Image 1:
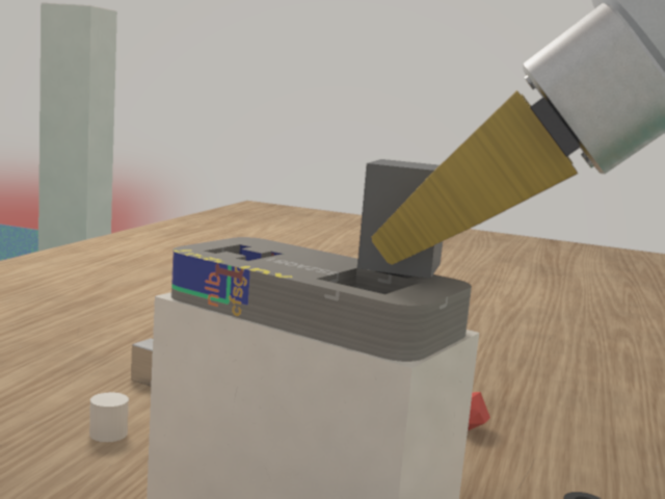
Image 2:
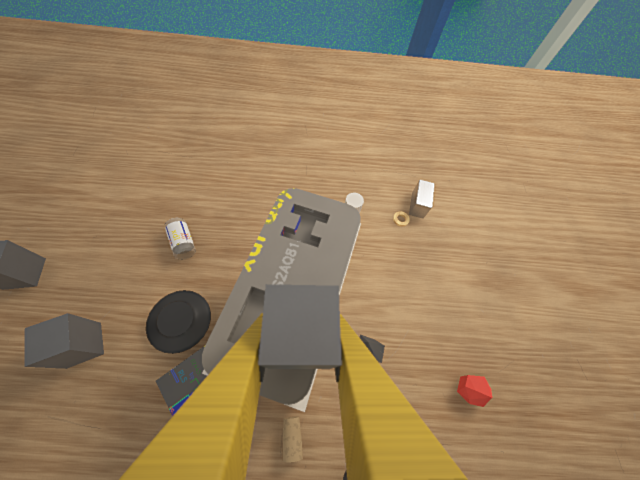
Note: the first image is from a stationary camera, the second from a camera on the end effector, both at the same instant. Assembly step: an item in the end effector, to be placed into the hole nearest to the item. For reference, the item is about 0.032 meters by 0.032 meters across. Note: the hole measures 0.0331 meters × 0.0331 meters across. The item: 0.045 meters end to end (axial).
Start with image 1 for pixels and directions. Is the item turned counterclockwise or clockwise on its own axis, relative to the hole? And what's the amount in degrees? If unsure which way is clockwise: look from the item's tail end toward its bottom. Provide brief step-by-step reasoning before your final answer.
Across its bottom, its midline runs from (364,261) to (435,271)
Matched to the hole, that would run from (369,259) to (432,273)
So it's rolled about 18° counterclockwise
Answer: 18° counterclockwise
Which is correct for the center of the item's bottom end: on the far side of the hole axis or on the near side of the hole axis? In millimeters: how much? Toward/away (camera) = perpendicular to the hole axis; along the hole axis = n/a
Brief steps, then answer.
Image 1: bottom at (400,266), hole at (369,280)
Image 2: bottom at (301,337), hole at (266,321)
Let g be the gap along the axis, d the offset away from image 1's camera, and s the offset to the right in image 1
s ≈ 12.3 mm
In image 1 it looks 7.4 mm out along the axis: 0.97 g + 0.22 d = 7.4
In image 2 it looks 11.8 mm across the axis (right is positive): 0.92 d - 0.4 s = 11.8
Solving: g = 3.5 mm, d = 18.2 mm
Answer: 18.2 mm to the far side
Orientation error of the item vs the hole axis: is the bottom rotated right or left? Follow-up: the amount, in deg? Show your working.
Bottom at (400,266)
30 mm back along its center line: (406,199)
If it were straight, that would be at (406,199)
The difference has a component of 0.0 px right
At about 2.3 px/mm, that's 0.0 / 2.3 = 0.0 mm
Its tail end leans asin(0.0 / 30) = 0° that way
Answer: 0°
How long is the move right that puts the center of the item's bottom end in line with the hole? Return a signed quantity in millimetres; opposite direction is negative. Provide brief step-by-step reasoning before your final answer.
Bottom at (400,266), hole at (369,280)
Gap along the axis ≈ 3.4 mm
Pushed straight in, it lands at (399,273)
Its miss has a component of 28.5 px right
Scale that way ≈ 2.31 px/mm
Offset = 28.5 / 2.31 = 12.3 mm
Answer: -12.3
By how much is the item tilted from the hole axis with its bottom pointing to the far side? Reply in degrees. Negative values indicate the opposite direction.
0
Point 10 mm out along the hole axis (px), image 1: (372,257)
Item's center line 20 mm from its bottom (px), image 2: (301,331)
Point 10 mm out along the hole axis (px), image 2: (264,318)
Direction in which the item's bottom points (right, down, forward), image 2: [-0.06, 0.45, 0.89]
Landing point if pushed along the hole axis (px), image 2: (301,338)
